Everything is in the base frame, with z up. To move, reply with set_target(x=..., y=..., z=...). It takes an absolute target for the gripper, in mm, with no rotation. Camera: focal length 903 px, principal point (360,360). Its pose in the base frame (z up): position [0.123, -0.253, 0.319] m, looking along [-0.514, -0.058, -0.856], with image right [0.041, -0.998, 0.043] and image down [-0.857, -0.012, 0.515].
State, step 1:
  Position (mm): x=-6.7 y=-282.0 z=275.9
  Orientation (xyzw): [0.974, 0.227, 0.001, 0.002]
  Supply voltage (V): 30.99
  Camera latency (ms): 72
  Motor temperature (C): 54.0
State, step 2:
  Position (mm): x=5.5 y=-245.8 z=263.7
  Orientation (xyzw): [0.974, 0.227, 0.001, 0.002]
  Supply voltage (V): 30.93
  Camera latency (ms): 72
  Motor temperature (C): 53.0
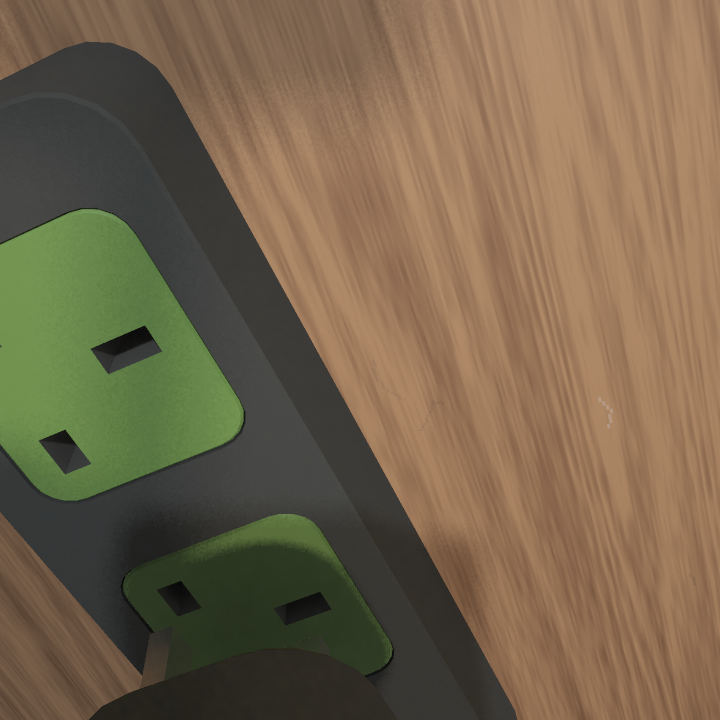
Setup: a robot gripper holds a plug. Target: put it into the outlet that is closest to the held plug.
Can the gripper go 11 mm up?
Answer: set_target(x=5.5, y=-245.8, z=274.7)

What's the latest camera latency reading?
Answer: 72 ms

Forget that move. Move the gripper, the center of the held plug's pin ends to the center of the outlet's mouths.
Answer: set_target(x=5.5, y=-245.8, z=255.5)
